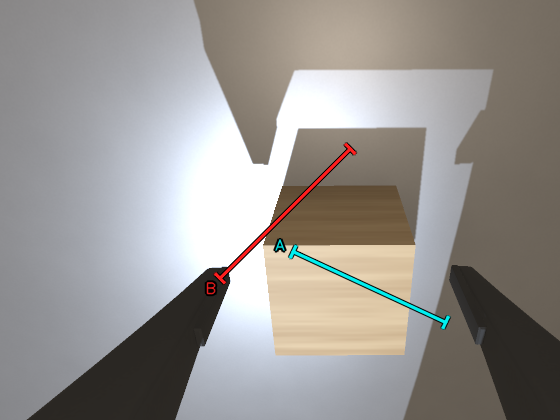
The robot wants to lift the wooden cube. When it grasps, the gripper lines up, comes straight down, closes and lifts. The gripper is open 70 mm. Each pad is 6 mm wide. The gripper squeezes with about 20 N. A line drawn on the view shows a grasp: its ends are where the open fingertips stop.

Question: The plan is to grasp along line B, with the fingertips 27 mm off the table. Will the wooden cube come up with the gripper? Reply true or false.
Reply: false
